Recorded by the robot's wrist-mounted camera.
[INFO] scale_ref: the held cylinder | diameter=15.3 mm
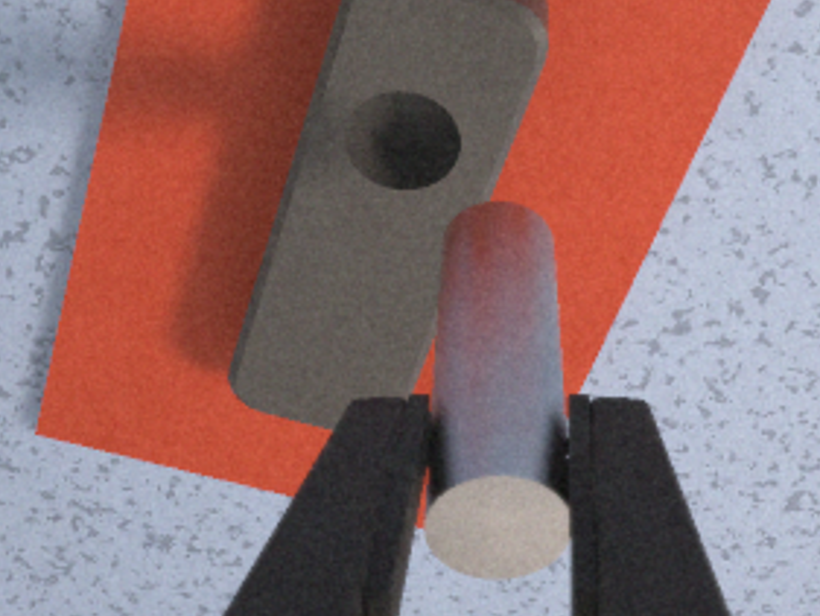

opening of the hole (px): (402, 141)
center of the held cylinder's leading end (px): (497, 247)
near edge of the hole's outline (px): (407, 91)
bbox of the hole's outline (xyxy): [344, 91, 460, 190]
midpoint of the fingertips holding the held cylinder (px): (499, 418)
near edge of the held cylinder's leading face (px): (504, 201)
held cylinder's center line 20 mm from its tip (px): (498, 346)
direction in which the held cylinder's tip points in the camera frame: [-0.04, -0.50, 0.87]
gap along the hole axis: 26.8 mm
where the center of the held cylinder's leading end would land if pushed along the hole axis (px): (504, 141)
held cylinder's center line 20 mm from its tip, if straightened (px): (491, 346)
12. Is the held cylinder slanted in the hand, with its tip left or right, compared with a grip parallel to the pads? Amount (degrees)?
2.4° left
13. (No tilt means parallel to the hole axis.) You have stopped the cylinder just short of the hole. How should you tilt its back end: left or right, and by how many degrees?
Left, 2.2°
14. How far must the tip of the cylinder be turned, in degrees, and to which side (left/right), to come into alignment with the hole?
2.2 degrees, right
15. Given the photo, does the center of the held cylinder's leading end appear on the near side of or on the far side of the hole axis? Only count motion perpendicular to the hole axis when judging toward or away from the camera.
near side
